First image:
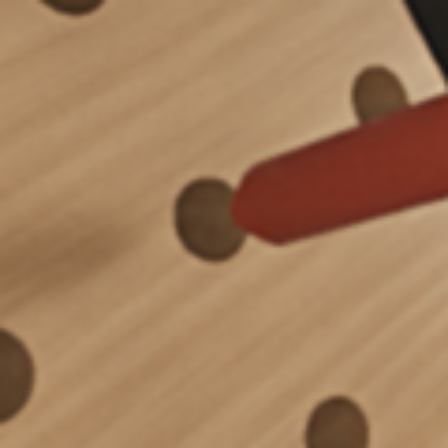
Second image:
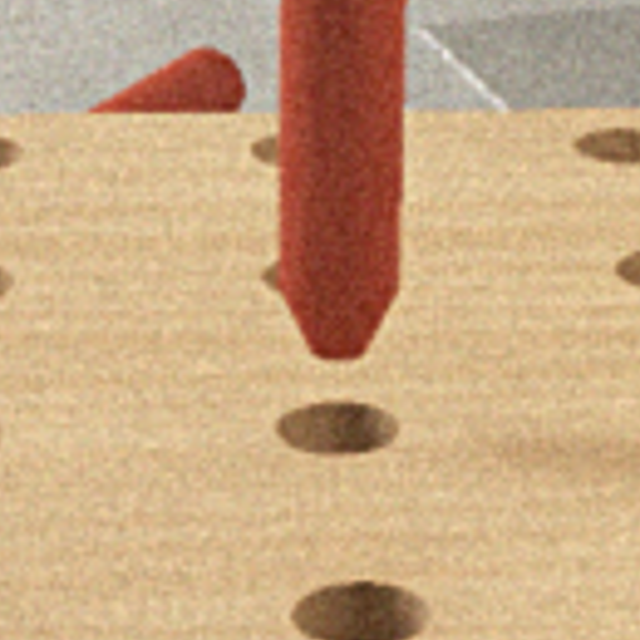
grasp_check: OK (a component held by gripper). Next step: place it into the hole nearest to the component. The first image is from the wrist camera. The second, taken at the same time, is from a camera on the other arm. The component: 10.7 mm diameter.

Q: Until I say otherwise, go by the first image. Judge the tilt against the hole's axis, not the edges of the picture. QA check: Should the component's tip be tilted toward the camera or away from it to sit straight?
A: The tip should be tilted 2° toward the camera.
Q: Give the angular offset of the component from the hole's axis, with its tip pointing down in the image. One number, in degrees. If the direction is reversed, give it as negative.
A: 4
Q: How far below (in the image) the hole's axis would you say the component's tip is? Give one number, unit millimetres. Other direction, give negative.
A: 0.0
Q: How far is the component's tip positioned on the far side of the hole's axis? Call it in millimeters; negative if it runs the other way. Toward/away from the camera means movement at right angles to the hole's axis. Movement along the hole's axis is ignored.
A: 0.0
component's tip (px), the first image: [246, 212]
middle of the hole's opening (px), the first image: [212, 219]
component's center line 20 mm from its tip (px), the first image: [340, 181]
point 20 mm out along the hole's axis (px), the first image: [306, 200]
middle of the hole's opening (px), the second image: [338, 428]
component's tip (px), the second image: [338, 349]
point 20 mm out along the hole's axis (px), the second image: [339, 220]
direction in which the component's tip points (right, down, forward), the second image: [-0.07, 0.89, 0.46]
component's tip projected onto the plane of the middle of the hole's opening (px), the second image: [337, 428]
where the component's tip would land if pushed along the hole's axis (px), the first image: [212, 219]
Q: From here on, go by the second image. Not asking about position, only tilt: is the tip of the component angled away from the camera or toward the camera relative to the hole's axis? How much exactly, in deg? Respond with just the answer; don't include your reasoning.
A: away, 4 degrees
